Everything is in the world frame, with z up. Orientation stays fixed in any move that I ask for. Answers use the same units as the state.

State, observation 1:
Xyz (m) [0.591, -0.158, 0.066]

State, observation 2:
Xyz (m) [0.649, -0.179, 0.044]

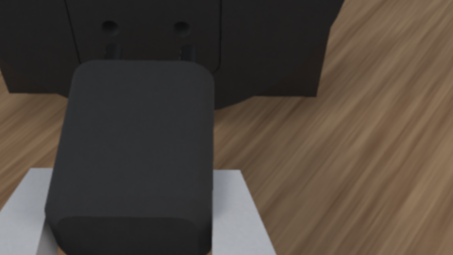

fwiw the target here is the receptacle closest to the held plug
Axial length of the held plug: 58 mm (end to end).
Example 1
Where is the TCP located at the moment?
[0.649, -0.179, 0.044]
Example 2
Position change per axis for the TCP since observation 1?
[0.058, -0.021, -0.022]
